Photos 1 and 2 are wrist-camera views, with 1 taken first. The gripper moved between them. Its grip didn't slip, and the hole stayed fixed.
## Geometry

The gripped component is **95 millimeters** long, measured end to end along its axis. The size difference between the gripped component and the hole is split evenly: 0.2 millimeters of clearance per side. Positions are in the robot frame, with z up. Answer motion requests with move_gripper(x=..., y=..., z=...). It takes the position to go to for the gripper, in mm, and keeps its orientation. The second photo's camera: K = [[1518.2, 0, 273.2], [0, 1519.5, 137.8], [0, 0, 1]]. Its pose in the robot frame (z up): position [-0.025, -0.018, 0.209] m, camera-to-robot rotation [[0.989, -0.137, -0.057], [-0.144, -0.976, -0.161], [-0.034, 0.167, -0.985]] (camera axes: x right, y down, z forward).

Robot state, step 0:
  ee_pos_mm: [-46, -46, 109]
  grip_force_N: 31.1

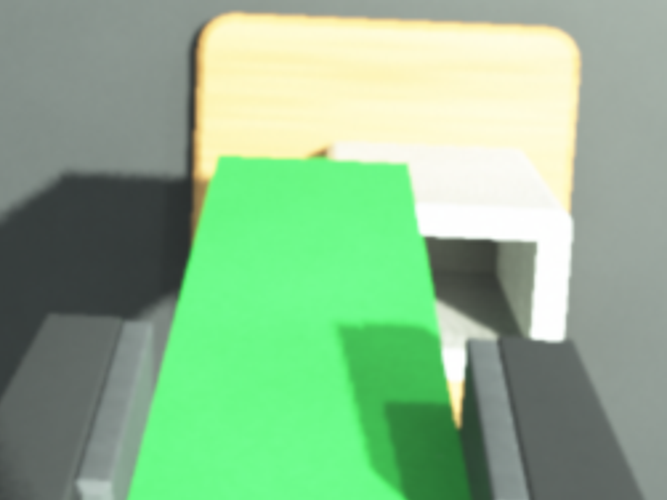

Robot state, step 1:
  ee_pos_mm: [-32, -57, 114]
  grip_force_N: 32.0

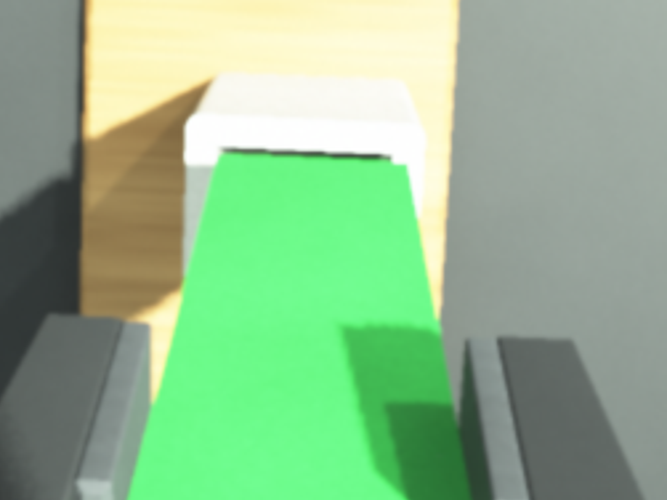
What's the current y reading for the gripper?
-57
